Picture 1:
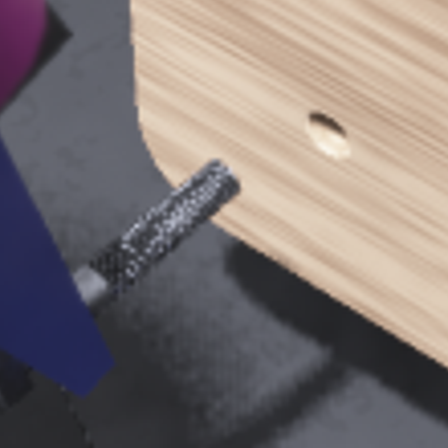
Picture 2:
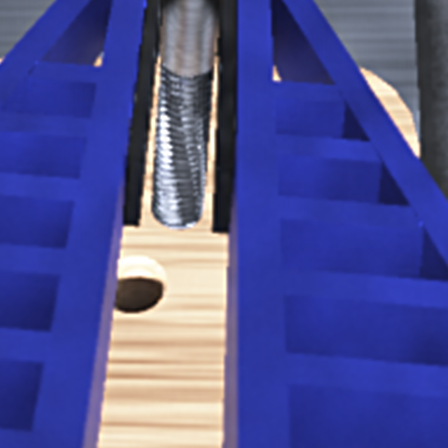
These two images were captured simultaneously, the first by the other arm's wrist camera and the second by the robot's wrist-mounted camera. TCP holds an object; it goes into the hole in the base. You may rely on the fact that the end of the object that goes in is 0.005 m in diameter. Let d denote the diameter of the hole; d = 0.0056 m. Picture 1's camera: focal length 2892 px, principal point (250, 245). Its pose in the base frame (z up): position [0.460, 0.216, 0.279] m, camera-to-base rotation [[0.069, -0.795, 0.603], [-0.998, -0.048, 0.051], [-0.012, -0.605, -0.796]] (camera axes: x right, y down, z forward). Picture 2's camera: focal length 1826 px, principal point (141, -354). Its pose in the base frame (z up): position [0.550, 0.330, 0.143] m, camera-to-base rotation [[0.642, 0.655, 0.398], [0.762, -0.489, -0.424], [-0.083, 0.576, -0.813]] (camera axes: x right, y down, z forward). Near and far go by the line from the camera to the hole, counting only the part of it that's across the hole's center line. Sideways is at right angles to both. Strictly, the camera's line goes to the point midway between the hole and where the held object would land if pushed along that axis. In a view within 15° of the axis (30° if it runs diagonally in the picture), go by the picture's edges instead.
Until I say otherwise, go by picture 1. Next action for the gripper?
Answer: Swing the object's back end 4° right and 9° towards the camera, pivoting on its tip. Shift the object 0.46 cm right and 0.23 cm towards the camera. Then push it straight in.
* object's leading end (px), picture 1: (226, 175)
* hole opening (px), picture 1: (327, 134)
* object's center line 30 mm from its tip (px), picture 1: (20, 350)
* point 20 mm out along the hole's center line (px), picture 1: (212, 250)
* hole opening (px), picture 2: (134, 284)
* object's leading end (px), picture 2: (177, 210)
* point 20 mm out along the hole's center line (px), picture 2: (111, 147)
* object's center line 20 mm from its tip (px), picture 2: (188, 47)
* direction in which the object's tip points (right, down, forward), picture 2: [-0.04, 0.87, 0.50]
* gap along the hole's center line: 1.12 cm
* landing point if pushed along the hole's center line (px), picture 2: (187, 285)
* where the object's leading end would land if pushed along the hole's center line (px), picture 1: (290, 112)
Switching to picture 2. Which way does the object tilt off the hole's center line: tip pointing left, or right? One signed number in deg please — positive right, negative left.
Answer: -9
